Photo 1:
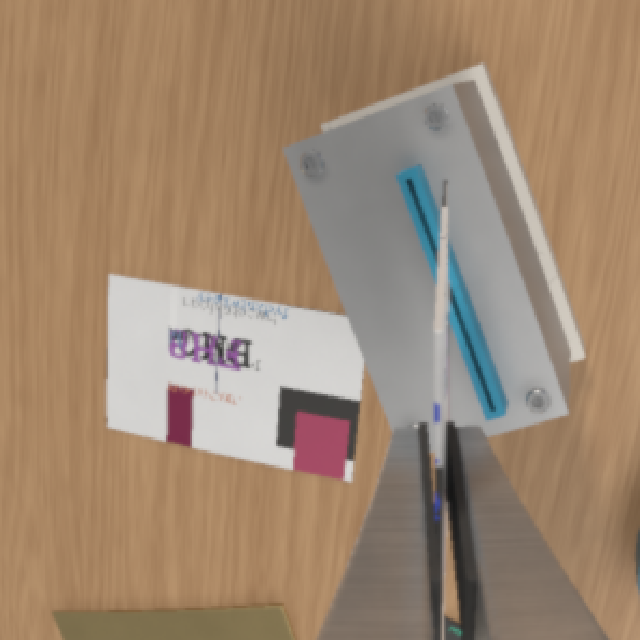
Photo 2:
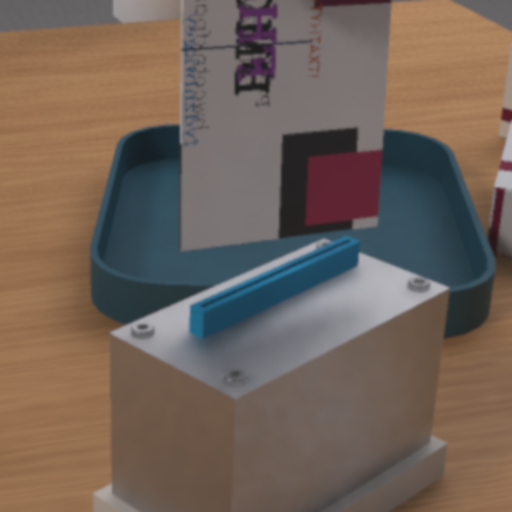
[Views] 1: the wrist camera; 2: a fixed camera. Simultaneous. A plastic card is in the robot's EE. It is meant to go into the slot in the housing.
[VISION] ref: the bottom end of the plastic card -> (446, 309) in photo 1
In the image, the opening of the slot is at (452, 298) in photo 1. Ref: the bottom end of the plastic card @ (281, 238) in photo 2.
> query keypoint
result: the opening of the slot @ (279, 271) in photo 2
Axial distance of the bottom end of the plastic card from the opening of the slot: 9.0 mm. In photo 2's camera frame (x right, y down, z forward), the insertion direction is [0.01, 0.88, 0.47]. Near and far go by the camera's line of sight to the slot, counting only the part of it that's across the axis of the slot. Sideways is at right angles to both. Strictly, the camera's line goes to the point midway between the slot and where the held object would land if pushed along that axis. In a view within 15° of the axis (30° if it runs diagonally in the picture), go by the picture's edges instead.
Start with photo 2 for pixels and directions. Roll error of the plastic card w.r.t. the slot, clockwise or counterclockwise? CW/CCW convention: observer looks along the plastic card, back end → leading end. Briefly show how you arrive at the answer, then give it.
Across its leading end, its midline runs from (185, 250) to (371, 226)
Matched to the slot, that would run from (207, 259) to (347, 218)
So it's rolled about 20° clockwise
Answer: Clockwise

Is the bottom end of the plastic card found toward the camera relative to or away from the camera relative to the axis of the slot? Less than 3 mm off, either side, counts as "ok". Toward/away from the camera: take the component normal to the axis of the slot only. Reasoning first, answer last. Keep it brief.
Photo 2: leading end at (281, 238), slot at (279, 271)
Photo 1: leading end at (446, 309), slot at (452, 298)
Let g be the gap along the axis, d the offset away from photo 2's camera, and s the offset to the right in photo 2
s ≈ 0.0 mm
In photo 2 it looks 8.1 mm out along the axis: 0.9 g + 0.43 d = 8.1
In photo 1 it looks 0.0 mm across the axis (right is positive): 1.0 d - 0.06 s = 0.0
Solving: g = 9.0 mm, d = 0.0 mm
Answer: ok

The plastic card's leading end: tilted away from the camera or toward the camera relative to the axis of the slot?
Toward
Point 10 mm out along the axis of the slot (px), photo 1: (445, 311)
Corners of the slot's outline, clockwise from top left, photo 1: (407, 184), (412, 182), (494, 406), (489, 407)
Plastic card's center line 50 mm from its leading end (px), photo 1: (443, 415)
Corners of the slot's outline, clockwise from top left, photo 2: (202, 304), (344, 240), (348, 242), (206, 306)
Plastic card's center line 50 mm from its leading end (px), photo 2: (289, 27)
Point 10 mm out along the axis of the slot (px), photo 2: (281, 234)
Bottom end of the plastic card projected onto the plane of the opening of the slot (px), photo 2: (279, 271)
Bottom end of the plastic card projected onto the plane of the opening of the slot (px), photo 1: (452, 298)
